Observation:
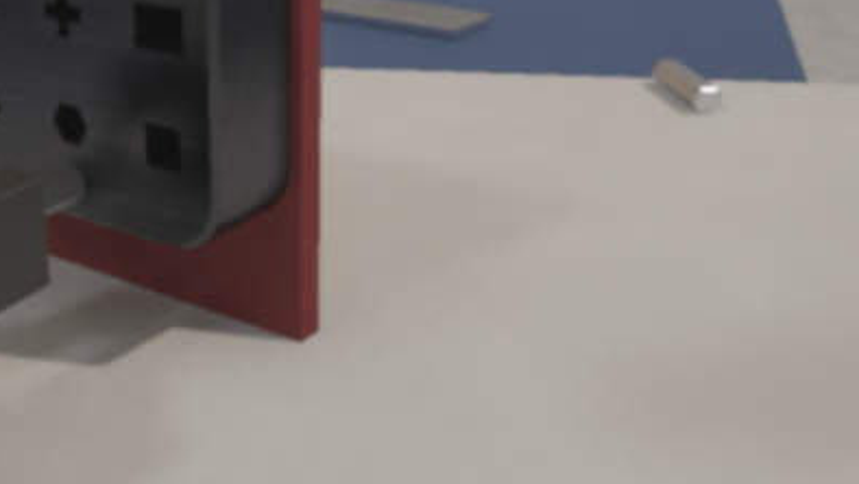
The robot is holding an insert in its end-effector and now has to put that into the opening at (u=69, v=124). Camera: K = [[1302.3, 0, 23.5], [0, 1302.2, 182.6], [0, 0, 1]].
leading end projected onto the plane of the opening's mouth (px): [73, 181]

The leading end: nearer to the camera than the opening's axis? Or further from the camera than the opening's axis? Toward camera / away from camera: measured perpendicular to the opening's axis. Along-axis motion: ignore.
further

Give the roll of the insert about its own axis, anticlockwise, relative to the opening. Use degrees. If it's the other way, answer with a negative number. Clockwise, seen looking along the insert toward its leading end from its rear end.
-16

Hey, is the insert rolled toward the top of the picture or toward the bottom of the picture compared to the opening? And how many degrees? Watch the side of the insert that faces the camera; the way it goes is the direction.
16 deg down
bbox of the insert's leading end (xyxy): [57, 165, 84, 200]
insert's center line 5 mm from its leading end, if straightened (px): [53, 190]
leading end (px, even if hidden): [70, 183]
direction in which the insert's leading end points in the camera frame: [0.65, -0.24, 0.72]
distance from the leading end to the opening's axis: 12 mm
